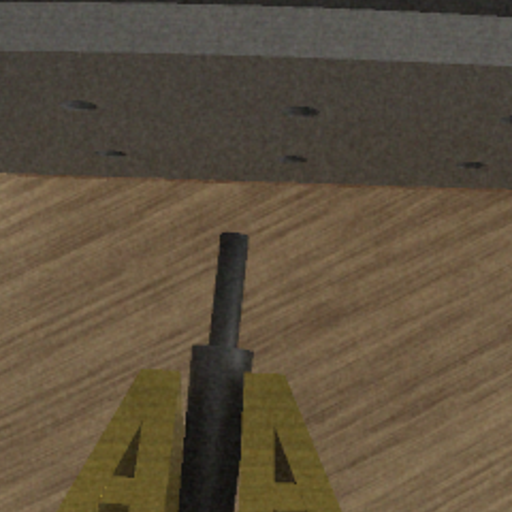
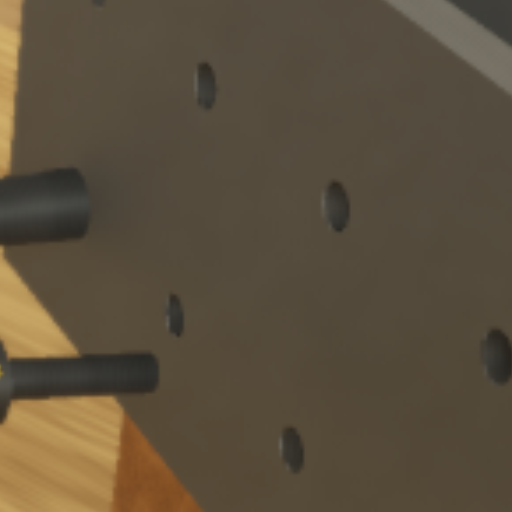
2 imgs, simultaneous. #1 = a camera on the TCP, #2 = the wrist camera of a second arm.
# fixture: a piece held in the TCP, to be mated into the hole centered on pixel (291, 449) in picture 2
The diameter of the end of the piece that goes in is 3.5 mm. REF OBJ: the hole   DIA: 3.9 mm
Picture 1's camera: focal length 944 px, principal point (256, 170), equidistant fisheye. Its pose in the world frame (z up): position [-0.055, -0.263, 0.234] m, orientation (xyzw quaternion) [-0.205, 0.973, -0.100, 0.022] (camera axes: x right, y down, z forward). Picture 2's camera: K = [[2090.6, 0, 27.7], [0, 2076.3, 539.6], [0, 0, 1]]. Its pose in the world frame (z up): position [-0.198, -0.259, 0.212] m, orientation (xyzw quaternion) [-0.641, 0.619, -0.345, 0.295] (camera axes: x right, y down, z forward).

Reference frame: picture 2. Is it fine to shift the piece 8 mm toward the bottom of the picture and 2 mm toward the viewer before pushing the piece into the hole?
Not yet. Swing the piece's tail end 5° toward the bottom of the picture, pivoting on its tip. Then make that move, and push it straight in.
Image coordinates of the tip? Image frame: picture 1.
(234, 235)
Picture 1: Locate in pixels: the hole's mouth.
(291, 159)
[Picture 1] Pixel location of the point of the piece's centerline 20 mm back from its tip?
(217, 399)
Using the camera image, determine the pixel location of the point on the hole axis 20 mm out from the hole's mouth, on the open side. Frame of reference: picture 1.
(287, 314)
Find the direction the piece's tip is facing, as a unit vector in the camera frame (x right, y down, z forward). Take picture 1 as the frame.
[0.10, -0.96, 0.27]
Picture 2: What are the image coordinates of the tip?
(151, 372)
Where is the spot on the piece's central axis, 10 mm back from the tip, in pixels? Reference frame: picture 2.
(40, 378)
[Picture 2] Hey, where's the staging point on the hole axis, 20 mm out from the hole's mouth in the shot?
(78, 486)
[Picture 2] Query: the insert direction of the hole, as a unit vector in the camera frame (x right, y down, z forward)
[0.92, -0.17, 0.35]
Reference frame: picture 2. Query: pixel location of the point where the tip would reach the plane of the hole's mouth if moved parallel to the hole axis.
(264, 355)
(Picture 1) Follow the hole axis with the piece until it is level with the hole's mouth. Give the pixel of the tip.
(238, 148)
